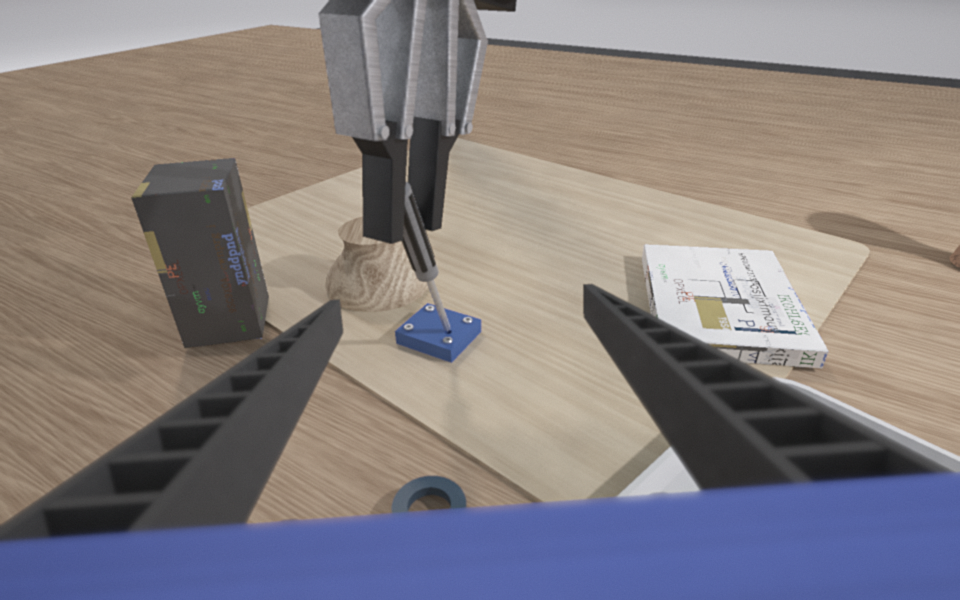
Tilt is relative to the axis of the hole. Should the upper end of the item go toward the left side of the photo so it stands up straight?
No
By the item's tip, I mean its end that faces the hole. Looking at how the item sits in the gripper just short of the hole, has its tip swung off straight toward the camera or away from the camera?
Its tip has swung 16° away from the camera.
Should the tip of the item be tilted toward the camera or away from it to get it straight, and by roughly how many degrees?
Toward the camera, 16°
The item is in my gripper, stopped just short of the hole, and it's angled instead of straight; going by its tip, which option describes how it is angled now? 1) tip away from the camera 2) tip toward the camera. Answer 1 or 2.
1
